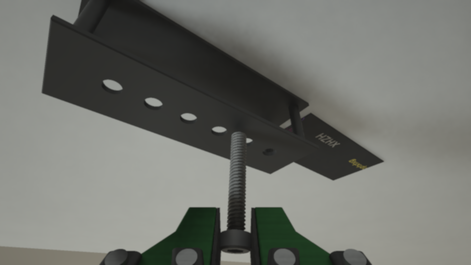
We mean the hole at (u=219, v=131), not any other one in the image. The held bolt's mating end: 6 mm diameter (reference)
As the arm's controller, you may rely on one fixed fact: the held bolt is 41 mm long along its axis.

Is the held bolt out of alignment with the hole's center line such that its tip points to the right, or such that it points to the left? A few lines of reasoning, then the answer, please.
Tip at (239, 135)
30 mm back along its center line: (236, 212)
If it were straight, that would be at (239, 213)
The difference has a component of 3.3 px to the left
At about 3.15 px/mm, that's 3.3 / 3.15 = 1.0 mm
Its rear end leans asin(1.0 / 30) = 2° that way, so its tip points to the right
Answer: Right
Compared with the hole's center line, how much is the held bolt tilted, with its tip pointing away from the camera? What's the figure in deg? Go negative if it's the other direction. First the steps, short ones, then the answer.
If it were straight, the held bolt would be seen about 55° from end-on
It's seen about 54° from end-on
Its rear end leans 55 - 54 = 1° nearer to the camera, so its tip points further from the camera
Answer: +1
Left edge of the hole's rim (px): (211, 131)
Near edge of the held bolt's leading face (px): (239, 131)
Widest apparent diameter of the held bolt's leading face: 15 px
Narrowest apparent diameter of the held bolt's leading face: 9 px
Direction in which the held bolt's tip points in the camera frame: [0.03, -0.80, 0.60]
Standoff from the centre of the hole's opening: 2.1 mm
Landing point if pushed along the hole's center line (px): (239, 131)
